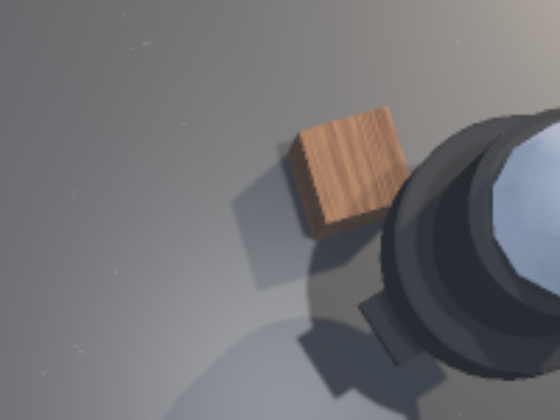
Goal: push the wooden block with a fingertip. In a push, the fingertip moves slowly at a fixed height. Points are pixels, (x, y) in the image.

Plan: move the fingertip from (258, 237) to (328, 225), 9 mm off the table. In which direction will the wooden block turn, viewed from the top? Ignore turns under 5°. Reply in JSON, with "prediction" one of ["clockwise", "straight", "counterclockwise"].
{"prediction": "counterclockwise"}

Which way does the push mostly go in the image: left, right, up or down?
right
